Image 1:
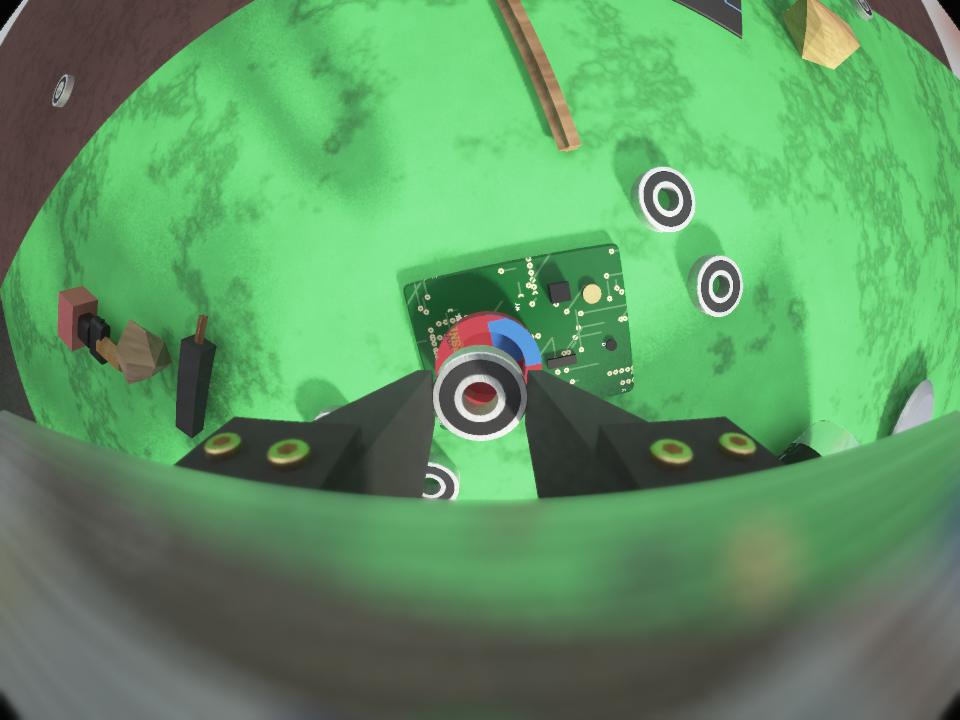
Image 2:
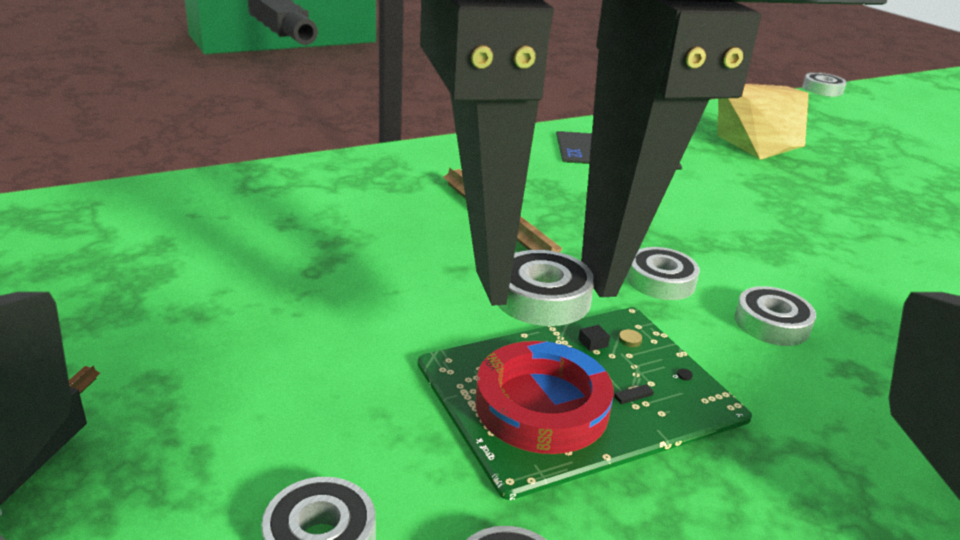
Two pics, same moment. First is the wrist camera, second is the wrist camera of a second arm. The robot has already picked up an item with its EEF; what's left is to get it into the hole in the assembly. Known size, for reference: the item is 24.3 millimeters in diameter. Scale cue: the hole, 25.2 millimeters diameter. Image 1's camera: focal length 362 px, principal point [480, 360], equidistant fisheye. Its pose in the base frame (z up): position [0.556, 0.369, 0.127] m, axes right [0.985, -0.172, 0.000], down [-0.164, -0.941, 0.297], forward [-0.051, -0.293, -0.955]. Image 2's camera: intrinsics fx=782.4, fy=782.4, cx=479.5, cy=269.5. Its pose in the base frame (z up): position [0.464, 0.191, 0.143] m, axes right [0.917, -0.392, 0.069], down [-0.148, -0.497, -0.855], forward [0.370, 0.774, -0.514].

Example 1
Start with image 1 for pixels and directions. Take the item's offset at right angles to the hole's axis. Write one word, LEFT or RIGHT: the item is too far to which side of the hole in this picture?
LEFT
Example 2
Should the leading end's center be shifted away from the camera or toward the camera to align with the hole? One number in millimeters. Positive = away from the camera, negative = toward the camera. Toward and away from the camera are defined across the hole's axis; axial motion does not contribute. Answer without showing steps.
2.8
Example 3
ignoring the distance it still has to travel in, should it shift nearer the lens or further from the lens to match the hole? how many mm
further from the lens, 2.8 mm
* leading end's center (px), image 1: [480, 388]
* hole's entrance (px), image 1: [488, 368]
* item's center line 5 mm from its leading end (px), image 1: [479, 395]
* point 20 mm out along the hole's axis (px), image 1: [490, 390]
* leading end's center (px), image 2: [542, 298]
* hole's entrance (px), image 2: [545, 381]
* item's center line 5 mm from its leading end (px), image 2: [544, 281]
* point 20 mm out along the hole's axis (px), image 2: [554, 319]
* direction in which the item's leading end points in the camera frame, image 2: [-0.05, 0.86, 0.50]
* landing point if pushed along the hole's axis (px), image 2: [532, 376]
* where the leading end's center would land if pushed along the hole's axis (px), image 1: [480, 360]
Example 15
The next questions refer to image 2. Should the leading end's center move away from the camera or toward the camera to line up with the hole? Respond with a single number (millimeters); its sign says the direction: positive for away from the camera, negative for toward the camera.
-1.4
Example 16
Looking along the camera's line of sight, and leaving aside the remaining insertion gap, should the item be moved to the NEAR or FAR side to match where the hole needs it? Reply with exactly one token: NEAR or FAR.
NEAR
